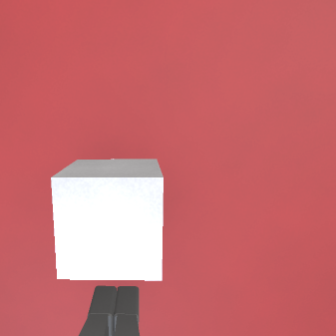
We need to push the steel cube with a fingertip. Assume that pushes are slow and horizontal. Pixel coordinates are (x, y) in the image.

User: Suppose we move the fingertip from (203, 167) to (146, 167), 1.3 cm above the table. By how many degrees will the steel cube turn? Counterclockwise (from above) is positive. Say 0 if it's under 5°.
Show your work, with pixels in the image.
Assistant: In the image, it goes mostly left.
The center of mass is at (113, 211). Projected to the push's height, it's at (114, 207).
The push's line passes above the center of mass.
Pushing left, above the center of mass, turns it counterclockwise.
Answer: 21
